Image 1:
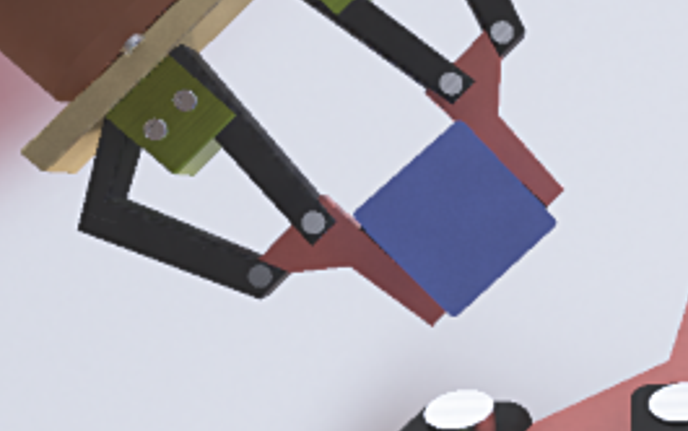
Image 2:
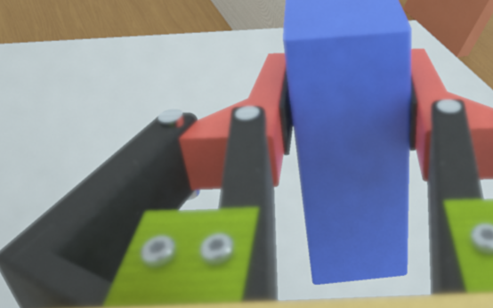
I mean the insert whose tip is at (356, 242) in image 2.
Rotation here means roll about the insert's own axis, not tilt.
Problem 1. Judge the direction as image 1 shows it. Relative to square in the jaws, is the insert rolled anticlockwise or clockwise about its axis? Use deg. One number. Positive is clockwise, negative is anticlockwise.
4
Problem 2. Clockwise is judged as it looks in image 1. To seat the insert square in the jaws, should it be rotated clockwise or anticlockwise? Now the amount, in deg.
anticlockwise, 4°
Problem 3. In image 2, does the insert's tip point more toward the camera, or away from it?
away
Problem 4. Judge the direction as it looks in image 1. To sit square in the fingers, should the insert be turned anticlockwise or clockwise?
anticlockwise
